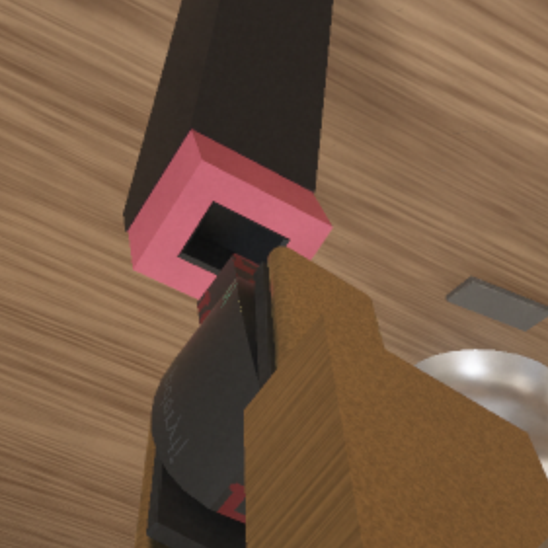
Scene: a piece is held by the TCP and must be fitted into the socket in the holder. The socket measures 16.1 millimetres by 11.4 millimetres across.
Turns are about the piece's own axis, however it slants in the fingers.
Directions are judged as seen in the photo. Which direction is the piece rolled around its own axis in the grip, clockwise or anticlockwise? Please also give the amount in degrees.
0 deg
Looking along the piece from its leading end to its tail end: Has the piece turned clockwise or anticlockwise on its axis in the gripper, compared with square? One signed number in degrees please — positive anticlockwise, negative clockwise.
0
